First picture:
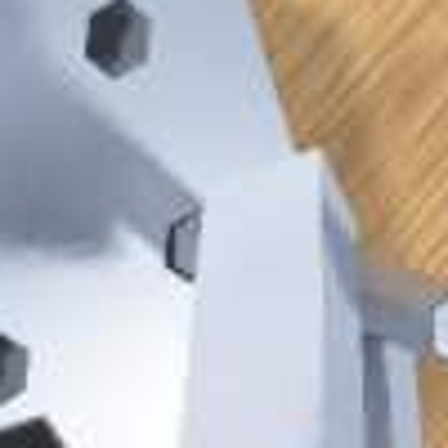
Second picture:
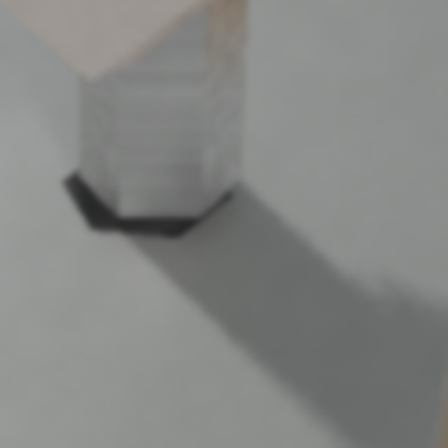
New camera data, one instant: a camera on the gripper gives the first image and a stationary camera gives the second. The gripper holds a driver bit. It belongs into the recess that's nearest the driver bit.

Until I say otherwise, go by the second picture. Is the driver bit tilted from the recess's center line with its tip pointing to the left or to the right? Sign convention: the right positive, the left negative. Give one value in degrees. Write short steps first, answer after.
Tip at (160, 183)
10 mm back along its center line: (163, 34)
If it were straight, that would be at (160, 37)
The difference has a component of 3.2 px to the right
At about 18.14 px/mm, that's 3.2 / 18.14 = 0.2 mm
Its rear end leans asin(0.2 / 10) = 1° that way, so its tip points to the left
=> -1

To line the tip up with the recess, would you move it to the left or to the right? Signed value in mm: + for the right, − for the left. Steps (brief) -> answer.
Tip at (160, 183), recess at (147, 189)
Gap along the axis ≈ 0.3 mm
Pushed straight in, it lands at (160, 187)
Its miss has a component of 12.7 px to the right
Scale that way ≈ 17.67 px/mm
Offset = 12.7 / 17.67 = 0.7 mm
=> -0.7

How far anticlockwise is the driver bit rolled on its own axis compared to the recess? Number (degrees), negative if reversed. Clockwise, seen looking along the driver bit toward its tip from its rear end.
+9

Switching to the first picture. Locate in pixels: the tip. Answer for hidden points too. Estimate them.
(199, 242)

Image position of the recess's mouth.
(194, 246)

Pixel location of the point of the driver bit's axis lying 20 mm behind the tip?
(295, 273)

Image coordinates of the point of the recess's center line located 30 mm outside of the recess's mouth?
(344, 303)

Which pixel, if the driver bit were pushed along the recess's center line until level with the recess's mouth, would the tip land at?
(198, 242)
